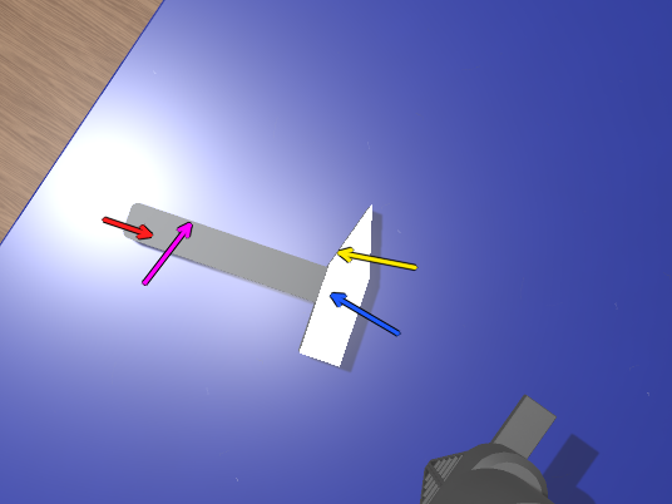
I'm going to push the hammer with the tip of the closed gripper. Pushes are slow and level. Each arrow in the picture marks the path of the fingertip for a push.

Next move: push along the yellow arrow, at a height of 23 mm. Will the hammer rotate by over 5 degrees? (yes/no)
yes
